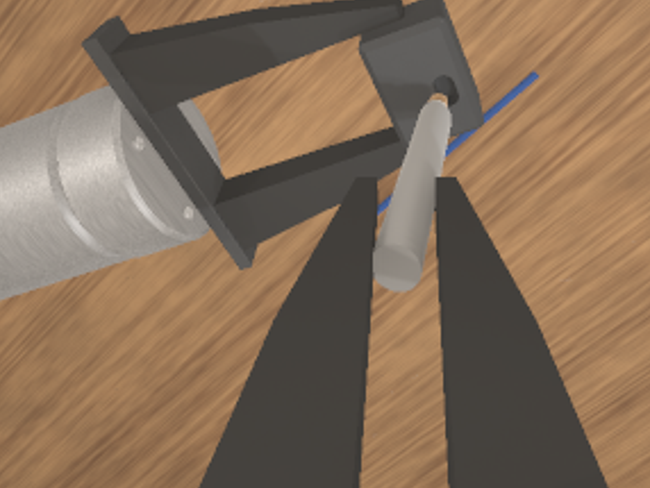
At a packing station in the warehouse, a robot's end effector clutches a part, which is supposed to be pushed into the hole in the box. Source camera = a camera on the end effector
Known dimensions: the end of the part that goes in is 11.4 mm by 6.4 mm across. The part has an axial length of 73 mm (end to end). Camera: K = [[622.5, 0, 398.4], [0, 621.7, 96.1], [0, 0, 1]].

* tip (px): (438, 107)
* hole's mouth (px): (446, 91)
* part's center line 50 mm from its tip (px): (412, 205)
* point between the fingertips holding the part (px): (406, 189)
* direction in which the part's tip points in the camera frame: [0.19, -0.51, 0.84]
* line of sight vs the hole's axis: 29°
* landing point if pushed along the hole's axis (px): (437, 99)
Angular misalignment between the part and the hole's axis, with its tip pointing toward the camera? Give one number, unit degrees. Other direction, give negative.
0
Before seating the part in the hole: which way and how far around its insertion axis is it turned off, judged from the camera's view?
clockwise 22°
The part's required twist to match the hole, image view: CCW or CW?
CCW
